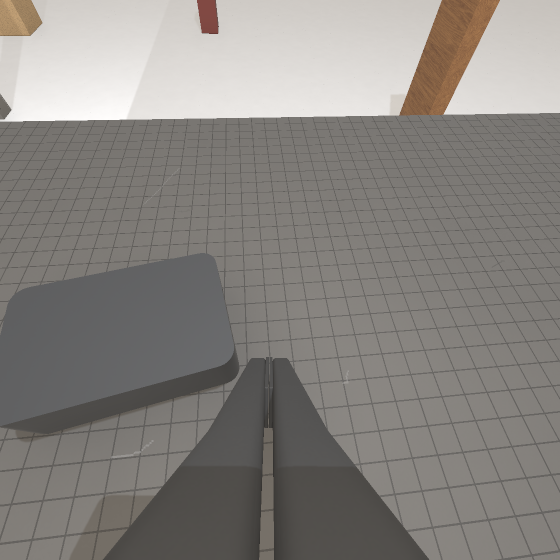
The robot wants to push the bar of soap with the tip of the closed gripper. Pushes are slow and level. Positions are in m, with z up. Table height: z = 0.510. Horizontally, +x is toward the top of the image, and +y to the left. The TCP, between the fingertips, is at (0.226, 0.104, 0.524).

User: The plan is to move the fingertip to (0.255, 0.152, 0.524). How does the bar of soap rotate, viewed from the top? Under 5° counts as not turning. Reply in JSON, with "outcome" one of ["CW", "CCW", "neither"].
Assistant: {"outcome": "CCW"}

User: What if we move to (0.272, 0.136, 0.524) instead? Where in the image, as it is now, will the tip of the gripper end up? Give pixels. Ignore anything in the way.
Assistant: (207, 281)
